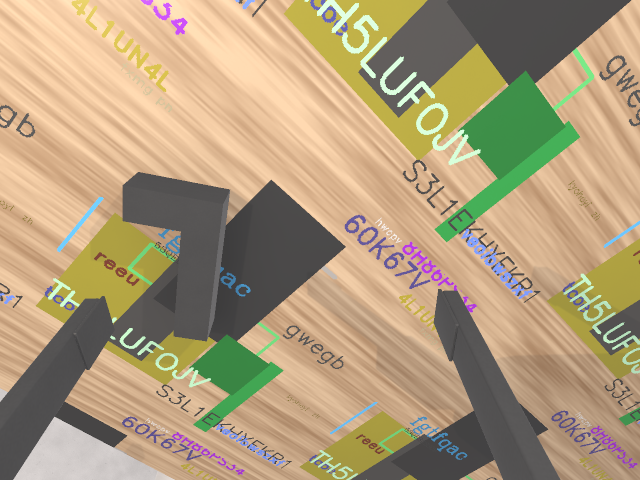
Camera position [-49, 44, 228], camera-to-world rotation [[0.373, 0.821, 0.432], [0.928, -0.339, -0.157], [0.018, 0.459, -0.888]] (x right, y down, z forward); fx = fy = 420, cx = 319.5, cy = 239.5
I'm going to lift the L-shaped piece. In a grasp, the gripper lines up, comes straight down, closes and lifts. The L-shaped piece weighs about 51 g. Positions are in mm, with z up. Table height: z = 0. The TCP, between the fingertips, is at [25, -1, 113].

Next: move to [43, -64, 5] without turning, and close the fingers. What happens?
It's held firmly, and lifts cleanly.

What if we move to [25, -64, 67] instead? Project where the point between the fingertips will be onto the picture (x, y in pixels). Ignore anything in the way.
[155, 291]

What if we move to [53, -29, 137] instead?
[225, 445]
